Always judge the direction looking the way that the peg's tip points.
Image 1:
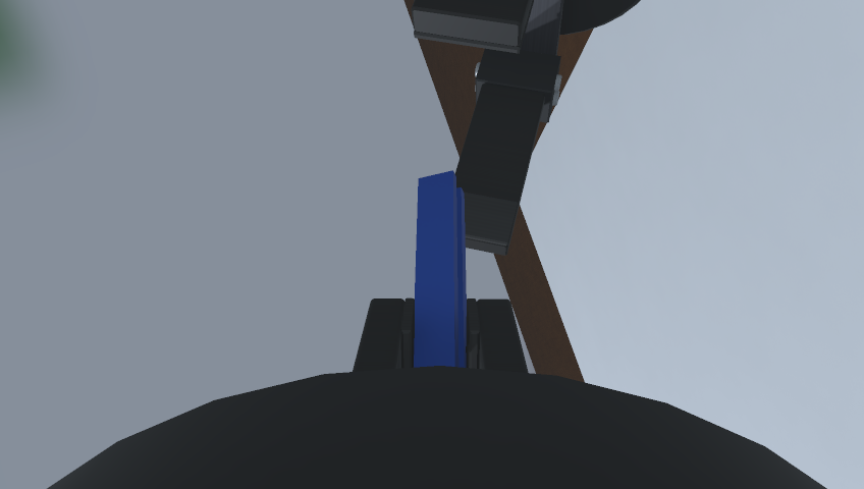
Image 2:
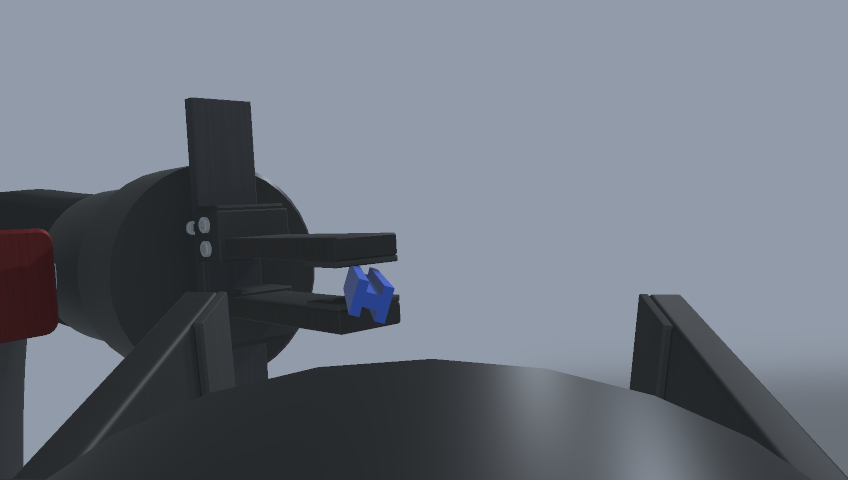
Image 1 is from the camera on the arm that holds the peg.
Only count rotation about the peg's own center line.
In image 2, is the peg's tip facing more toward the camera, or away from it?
toward
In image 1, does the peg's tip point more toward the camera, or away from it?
away
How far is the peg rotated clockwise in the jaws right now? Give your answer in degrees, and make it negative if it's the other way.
-19
